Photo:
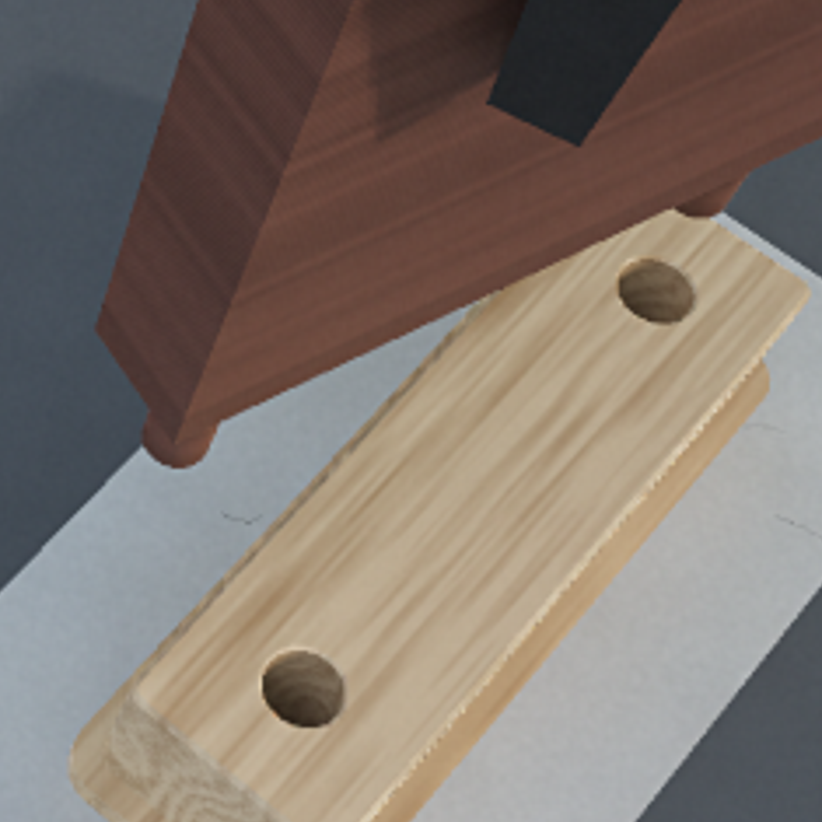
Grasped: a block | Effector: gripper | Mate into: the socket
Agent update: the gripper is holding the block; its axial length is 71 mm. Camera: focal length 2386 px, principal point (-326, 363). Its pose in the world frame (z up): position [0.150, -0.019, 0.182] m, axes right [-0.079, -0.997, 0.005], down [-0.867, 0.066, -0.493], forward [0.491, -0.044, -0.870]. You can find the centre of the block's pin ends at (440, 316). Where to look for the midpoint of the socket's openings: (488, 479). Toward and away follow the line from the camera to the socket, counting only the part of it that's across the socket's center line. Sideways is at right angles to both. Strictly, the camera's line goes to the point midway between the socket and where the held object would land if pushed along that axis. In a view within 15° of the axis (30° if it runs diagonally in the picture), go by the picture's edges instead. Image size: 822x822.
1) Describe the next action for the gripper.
Twist the block 19° anticlockwise, as seen from its tail end. Move the block 0.8 cm to the right and 0.4 cm nearer to the camera. Then slide it straight in.
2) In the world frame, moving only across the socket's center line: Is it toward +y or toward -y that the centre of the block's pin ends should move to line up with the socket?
-y
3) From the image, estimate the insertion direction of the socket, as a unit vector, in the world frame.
[0.00, 0.00, -1.00]
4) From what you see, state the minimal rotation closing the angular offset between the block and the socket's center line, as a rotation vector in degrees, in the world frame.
[0, 0, 0]
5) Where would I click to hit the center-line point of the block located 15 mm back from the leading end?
(508, 193)
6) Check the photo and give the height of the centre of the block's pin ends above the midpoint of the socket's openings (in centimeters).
0.9
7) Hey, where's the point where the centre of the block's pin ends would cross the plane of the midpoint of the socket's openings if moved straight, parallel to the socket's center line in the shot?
(404, 379)
